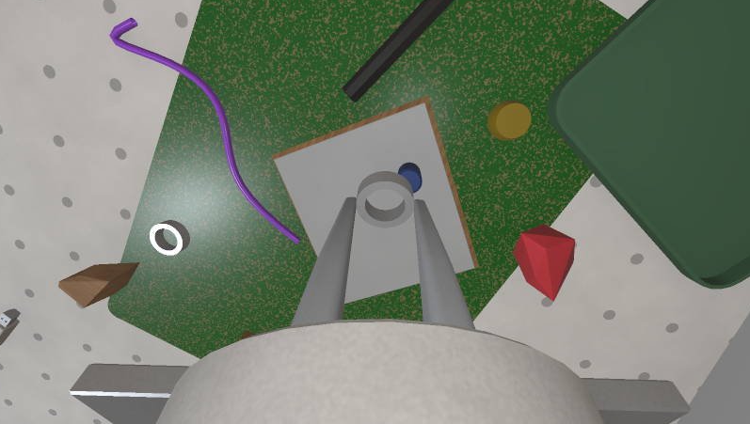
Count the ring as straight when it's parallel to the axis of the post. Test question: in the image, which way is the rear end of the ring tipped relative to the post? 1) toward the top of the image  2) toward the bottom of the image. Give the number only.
2
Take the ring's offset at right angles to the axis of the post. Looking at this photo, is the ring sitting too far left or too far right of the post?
It's sitting too far left.
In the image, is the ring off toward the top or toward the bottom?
Bottom
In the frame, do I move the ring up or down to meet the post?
up
